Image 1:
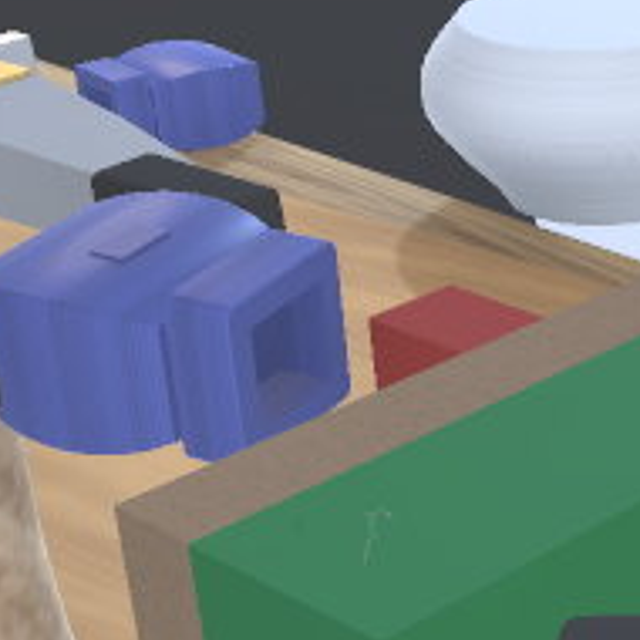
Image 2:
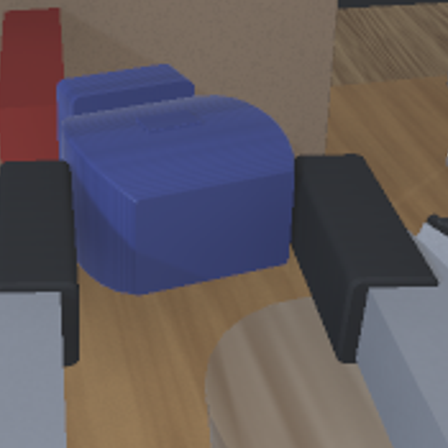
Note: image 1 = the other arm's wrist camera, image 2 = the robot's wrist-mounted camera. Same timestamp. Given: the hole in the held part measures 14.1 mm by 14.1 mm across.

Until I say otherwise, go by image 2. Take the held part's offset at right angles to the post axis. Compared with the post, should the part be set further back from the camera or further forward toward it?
Further back
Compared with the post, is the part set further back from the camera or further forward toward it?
Further forward
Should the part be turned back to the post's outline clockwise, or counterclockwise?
counterclockwise
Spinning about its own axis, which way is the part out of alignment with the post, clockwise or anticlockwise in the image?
It's out clockwise.
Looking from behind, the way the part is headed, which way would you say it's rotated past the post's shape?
Clockwise.
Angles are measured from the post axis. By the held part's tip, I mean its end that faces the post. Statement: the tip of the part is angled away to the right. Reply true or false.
false
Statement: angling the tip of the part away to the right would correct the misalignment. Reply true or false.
true
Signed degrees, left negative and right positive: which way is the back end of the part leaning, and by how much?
+17°
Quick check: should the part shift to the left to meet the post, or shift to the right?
It should shift to the left.
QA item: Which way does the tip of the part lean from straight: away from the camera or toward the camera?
The tip leans 3° away from the camera.
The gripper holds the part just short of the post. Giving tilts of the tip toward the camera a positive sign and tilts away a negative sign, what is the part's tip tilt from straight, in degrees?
-3°
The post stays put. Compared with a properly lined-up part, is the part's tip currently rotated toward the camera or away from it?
The tip is rotated 3° away from the camera.
